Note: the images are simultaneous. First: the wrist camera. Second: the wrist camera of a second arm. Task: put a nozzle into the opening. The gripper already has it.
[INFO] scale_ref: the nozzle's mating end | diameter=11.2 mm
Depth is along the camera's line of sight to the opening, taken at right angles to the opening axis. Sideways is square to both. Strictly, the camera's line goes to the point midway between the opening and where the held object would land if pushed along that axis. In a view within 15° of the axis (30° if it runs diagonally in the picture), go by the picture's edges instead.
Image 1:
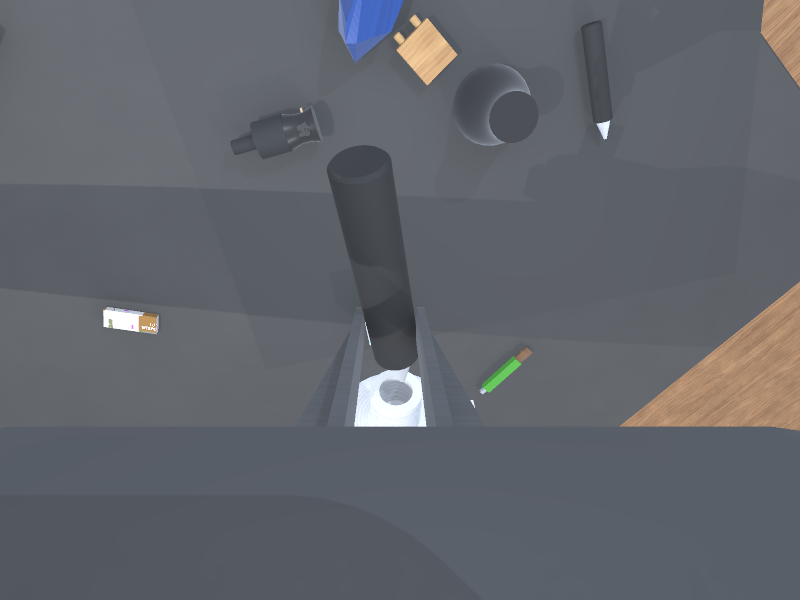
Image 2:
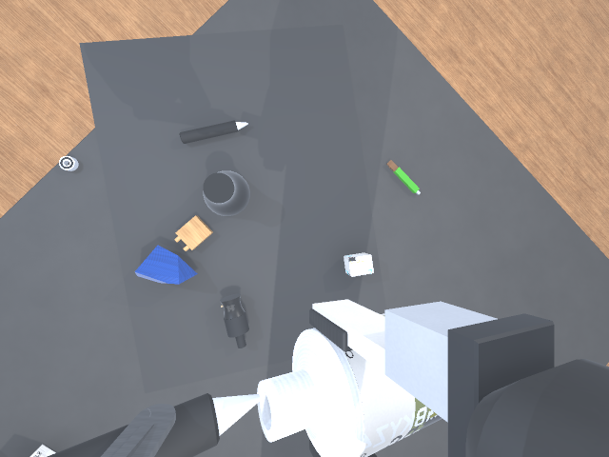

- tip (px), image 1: [402, 379]
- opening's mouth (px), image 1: [396, 390]
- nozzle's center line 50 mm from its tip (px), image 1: [382, 279]
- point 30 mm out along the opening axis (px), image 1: [396, 335]
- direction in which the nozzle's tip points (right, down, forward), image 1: [0.13, 0.68, 0.72]
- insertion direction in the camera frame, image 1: [0.00, 0.69, 0.72]
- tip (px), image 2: [259, 397]
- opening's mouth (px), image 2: [265, 410]
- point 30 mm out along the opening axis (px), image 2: [168, 442]
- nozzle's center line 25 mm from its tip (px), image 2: [183, 430]
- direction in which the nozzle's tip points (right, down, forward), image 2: [0.88, -0.13, 0.46]
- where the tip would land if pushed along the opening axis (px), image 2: [261, 396]
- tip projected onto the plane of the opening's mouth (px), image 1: [402, 380]
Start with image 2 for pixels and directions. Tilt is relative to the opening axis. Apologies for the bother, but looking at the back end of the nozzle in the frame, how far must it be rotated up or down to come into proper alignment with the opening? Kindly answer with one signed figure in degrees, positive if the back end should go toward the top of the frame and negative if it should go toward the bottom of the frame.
+6°
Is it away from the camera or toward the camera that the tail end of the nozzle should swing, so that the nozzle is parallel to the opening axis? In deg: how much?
toward, 4°
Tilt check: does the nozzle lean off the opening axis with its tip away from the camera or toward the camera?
toward
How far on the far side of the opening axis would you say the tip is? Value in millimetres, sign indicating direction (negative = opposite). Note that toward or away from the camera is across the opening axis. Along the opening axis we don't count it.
2
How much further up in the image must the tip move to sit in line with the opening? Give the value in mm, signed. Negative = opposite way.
-4
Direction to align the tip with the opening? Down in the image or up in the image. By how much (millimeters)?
down, 4 mm
